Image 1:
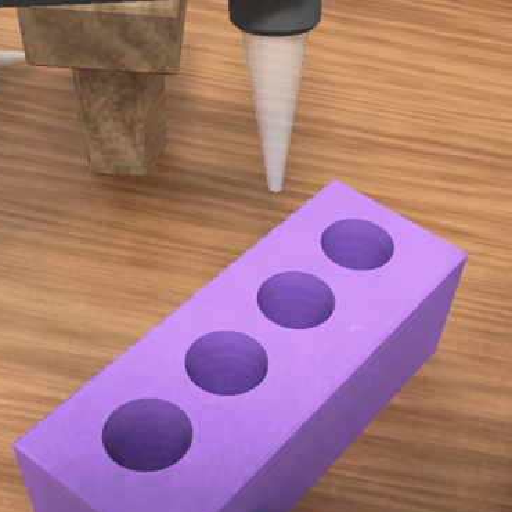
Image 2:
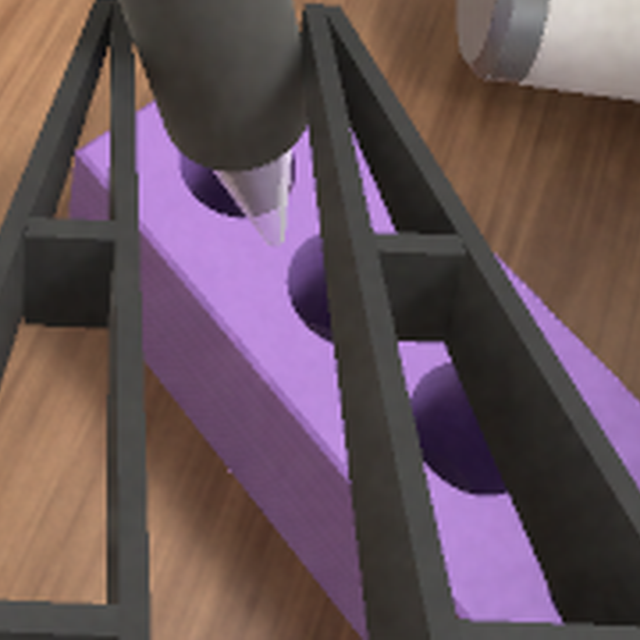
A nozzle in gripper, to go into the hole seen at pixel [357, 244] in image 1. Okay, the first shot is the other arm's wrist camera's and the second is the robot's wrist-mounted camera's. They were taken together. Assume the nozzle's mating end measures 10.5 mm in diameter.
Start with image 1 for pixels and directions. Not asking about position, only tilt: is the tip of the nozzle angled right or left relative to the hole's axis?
Right
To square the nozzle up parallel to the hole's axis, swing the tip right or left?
Left
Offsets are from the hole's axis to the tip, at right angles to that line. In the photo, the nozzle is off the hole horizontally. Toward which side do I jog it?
The right side
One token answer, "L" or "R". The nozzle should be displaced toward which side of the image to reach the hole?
R
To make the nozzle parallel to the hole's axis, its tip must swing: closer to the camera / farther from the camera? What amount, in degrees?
Farther, 14.9°
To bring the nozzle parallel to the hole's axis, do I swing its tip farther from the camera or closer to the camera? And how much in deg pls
Farther, 14.9°
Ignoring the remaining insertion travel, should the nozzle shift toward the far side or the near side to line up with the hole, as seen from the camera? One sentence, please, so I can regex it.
It should shift toward the far side.
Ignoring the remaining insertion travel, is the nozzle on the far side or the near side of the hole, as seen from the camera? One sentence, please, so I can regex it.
It is on the near side.
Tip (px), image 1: x=275, y=188
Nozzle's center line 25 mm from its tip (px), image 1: x=275, y=33
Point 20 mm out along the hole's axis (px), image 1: x=373, y=157
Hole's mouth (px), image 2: x=237, y=163
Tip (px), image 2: x=274, y=237
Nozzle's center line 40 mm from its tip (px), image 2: x=214, y=25
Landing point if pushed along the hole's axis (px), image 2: x=253, y=303
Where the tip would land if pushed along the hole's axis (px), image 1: x=269, y=257
